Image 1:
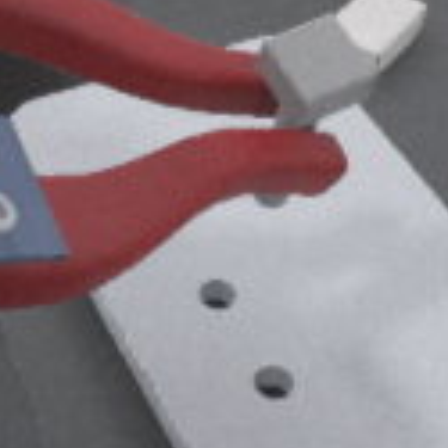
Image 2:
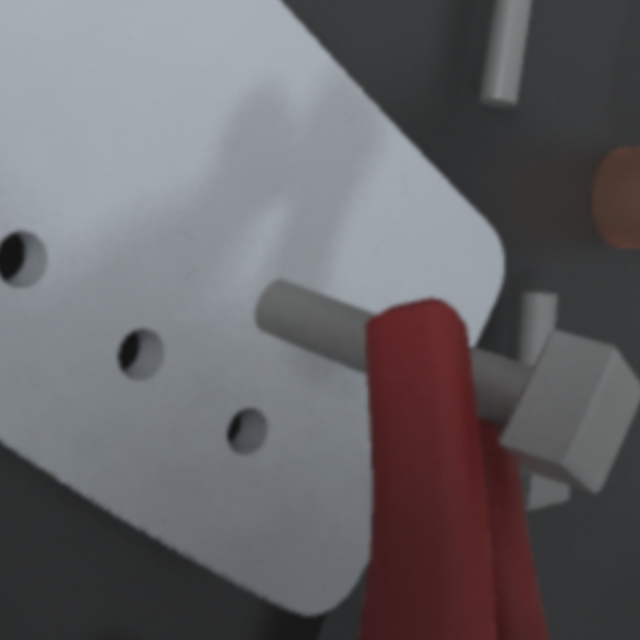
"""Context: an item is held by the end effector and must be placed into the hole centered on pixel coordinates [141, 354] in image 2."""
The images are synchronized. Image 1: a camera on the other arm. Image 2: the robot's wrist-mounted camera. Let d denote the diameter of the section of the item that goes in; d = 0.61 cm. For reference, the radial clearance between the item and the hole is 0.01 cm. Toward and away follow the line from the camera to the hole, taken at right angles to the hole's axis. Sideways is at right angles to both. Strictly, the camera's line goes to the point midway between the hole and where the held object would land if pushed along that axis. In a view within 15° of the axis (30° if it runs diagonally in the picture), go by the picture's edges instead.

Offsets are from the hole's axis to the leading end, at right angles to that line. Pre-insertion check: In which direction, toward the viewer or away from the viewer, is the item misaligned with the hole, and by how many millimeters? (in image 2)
Away from the viewer, 1.0 mm

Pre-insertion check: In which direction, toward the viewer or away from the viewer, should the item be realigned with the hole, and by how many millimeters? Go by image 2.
Toward the viewer, 1.0 mm

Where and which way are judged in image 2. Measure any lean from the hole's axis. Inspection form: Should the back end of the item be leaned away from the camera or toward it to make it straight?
The back end should be leaned 13° toward the camera.

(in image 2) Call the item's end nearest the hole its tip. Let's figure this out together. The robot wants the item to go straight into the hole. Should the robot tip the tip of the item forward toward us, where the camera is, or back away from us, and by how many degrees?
Back away from us, 13 degrees.

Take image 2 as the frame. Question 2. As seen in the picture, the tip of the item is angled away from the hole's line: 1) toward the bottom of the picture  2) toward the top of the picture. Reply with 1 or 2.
2

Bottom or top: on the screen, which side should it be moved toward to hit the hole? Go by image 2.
bottom
